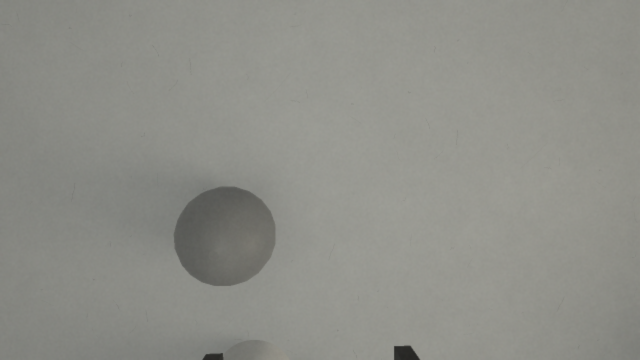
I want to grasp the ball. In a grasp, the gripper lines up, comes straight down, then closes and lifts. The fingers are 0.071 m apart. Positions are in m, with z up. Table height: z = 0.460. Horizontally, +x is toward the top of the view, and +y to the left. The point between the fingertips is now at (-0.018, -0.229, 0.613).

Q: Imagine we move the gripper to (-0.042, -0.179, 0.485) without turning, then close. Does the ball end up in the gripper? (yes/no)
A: no
